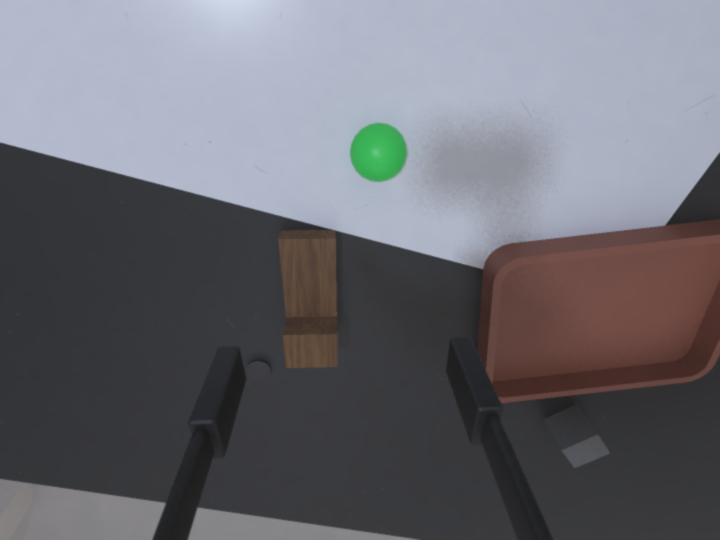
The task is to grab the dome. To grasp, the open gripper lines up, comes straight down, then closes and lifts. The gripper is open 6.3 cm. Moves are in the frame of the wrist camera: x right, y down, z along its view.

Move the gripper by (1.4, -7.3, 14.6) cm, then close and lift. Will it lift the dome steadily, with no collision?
No.
